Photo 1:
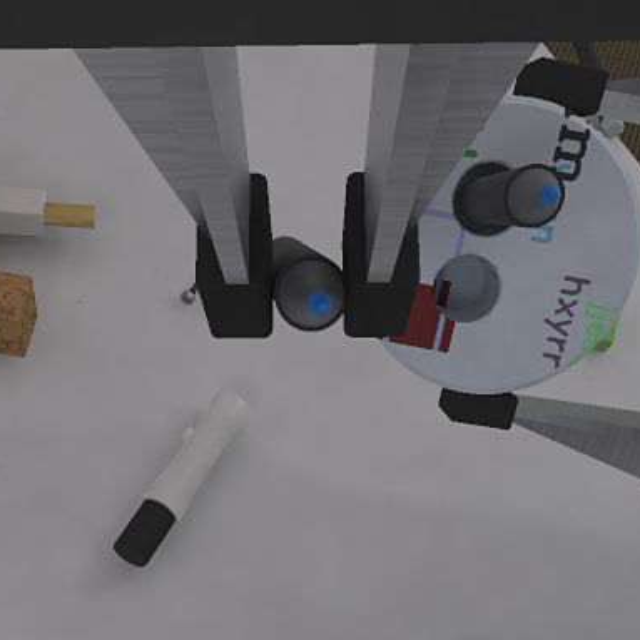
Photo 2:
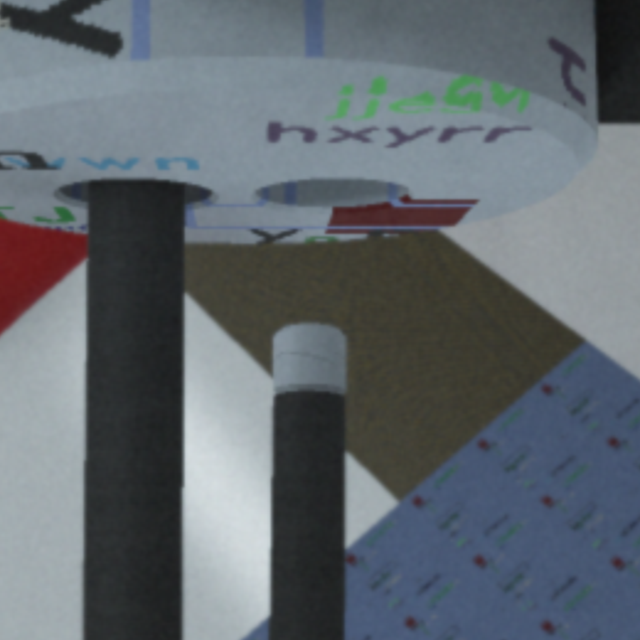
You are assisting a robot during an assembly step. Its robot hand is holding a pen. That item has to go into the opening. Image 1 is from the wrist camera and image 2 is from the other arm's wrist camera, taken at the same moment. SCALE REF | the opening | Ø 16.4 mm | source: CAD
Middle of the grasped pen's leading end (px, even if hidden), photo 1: (283,258)
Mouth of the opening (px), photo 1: (466,289)
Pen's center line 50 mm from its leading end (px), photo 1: (297,275)
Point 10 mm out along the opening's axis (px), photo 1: (471,293)
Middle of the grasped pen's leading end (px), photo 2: (309,331)
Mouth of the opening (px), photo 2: (331,197)
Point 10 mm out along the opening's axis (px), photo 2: (332,290)
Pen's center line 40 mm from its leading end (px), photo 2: (307,616)
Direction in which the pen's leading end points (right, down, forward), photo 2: [0.02, -0.97, 0.23]
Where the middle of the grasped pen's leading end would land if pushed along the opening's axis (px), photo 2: (309,263)
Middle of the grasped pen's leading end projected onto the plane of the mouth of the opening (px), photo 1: (287,255)

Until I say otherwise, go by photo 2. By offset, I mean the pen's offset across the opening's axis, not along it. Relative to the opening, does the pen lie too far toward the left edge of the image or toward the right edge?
It lies too far toward the left edge.

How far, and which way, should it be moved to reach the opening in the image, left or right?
2.8 mm right

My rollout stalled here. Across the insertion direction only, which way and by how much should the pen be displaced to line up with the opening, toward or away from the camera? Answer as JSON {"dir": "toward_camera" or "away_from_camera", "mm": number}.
{"dir": "toward_camera", "mm": 44.7}

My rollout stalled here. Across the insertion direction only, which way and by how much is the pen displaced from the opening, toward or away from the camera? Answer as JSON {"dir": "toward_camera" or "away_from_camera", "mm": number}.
{"dir": "away_from_camera", "mm": 44.7}

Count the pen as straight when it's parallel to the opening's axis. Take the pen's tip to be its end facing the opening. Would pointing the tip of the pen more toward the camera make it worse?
No

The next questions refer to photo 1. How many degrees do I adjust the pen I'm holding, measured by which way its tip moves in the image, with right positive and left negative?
8°

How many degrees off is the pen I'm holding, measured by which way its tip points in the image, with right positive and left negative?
-8°
